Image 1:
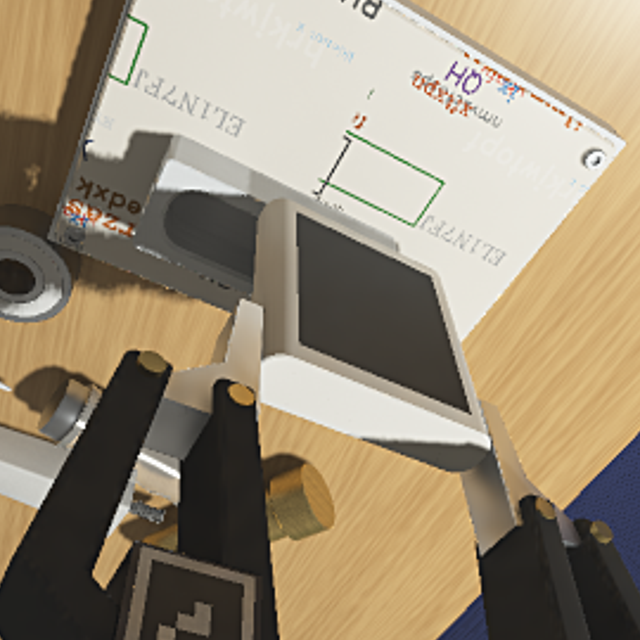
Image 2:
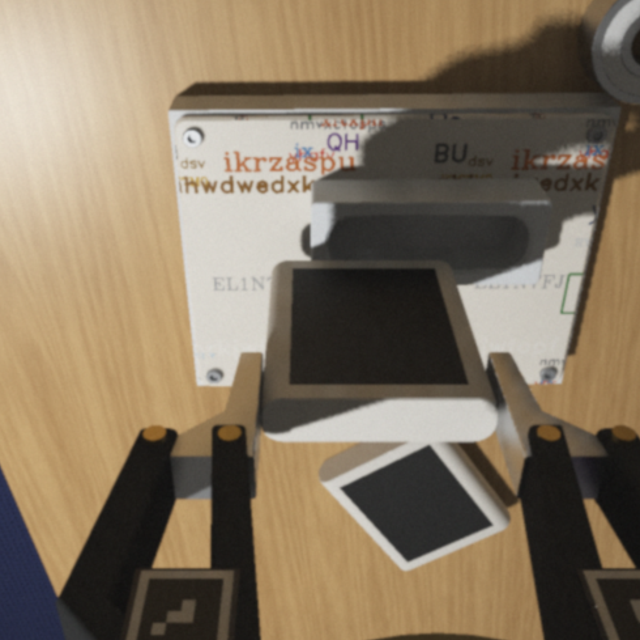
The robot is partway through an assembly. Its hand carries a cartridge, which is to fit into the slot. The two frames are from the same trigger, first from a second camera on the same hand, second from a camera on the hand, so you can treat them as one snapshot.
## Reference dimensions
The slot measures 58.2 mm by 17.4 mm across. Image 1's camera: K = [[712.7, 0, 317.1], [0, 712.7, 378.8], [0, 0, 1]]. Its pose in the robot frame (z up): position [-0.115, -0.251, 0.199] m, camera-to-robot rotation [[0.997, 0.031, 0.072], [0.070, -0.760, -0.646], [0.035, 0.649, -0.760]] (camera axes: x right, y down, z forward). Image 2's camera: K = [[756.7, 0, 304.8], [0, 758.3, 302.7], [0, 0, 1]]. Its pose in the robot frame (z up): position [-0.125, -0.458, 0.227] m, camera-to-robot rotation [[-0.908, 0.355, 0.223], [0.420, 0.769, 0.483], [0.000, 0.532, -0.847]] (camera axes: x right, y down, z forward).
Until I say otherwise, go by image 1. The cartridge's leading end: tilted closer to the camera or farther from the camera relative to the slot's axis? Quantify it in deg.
0°
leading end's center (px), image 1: (352, 254)
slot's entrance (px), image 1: (269, 257)
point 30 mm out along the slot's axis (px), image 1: (267, 323)
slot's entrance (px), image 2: (428, 245)
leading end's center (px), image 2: (361, 278)
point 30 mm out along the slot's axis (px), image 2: (444, 300)
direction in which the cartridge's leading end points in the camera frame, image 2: [0.00, -0.53, 0.85]
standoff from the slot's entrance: 0.1 mm
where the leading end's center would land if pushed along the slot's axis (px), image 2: (361, 278)
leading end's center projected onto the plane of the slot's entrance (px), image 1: (352, 254)
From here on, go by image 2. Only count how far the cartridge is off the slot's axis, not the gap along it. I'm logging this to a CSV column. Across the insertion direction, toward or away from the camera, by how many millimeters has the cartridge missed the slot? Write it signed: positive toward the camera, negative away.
-6.3
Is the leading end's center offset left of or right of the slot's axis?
left
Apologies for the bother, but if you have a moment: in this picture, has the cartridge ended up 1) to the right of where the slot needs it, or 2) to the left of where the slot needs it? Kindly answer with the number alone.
2
